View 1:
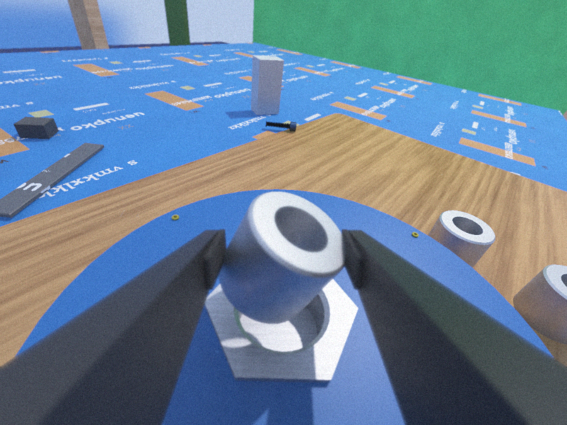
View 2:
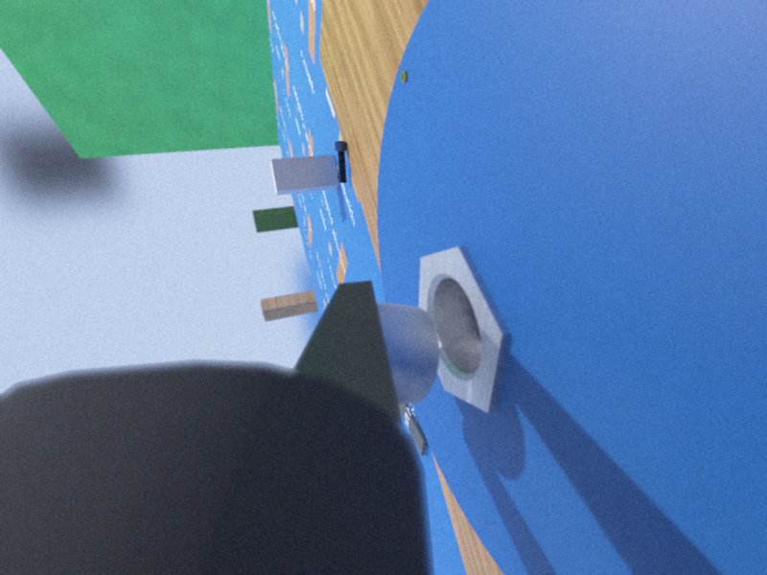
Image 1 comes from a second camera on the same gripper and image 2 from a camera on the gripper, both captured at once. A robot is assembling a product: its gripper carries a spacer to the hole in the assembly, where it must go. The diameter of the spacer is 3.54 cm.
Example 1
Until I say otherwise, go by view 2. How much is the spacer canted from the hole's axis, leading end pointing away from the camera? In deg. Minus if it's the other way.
15

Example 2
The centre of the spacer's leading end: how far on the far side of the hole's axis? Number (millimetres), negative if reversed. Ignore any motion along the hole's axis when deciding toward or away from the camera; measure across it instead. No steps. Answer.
6.2

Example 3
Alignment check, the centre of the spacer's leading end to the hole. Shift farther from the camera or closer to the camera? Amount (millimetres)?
6.2 mm closer

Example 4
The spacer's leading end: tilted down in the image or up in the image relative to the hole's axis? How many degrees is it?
14° down

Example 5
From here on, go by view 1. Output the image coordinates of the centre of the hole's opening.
x=282, y=304

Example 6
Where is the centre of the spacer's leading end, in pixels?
x=264, y=278

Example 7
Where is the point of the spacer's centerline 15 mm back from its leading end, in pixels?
x=281, y=254

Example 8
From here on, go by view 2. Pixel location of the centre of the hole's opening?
x=450, y=326

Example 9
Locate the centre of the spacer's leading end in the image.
x=410, y=353

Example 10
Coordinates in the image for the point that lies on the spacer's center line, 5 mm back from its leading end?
x=398, y=353

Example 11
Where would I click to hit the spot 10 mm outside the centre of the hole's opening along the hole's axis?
x=425, y=332

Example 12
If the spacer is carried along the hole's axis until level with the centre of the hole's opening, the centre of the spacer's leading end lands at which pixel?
x=447, y=344

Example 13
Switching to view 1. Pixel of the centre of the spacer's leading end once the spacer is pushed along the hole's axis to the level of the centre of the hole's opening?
x=261, y=302
